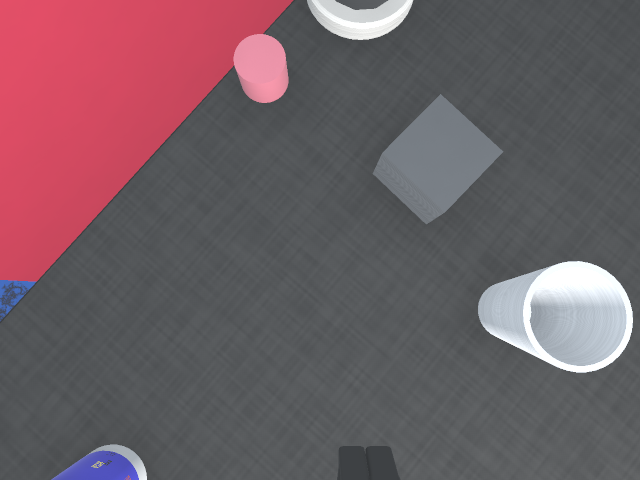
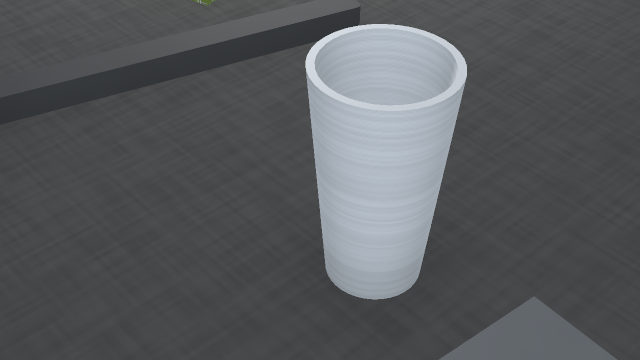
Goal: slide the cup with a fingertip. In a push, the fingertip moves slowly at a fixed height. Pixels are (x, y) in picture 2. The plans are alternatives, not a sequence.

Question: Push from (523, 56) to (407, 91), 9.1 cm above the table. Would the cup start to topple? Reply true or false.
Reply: true

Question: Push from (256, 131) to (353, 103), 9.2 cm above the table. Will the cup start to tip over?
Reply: Yes

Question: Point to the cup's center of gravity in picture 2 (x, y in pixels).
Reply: (378, 174)
